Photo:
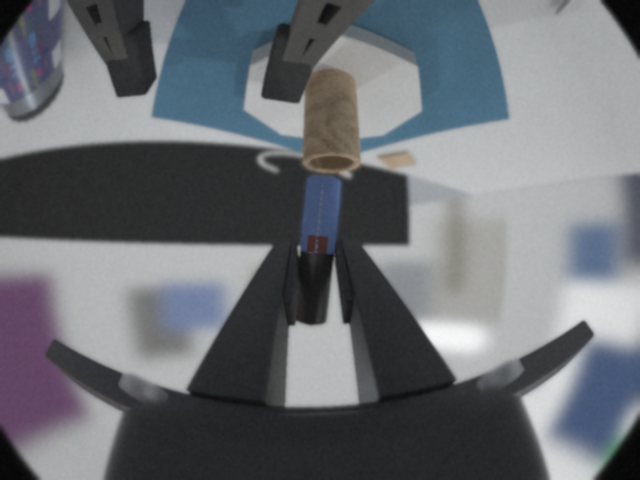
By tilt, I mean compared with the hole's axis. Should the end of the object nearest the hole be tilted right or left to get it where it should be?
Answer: left
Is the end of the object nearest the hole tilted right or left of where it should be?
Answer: right
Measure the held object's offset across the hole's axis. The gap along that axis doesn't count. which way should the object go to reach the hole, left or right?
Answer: right
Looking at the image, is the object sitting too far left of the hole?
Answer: Yes
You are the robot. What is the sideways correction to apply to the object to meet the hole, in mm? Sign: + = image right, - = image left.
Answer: +2.2 mm
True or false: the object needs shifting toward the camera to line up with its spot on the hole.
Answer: True
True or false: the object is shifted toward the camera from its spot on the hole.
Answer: False
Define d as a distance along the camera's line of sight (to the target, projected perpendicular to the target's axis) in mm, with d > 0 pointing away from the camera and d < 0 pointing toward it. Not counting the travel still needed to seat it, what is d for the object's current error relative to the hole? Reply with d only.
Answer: 2.3
